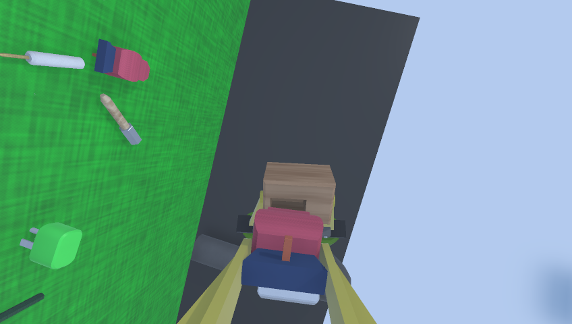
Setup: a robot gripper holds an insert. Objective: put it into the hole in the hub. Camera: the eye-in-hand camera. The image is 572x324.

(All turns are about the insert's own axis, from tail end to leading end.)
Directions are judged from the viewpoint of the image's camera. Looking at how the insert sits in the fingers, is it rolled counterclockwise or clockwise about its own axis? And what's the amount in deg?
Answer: 4 deg clockwise
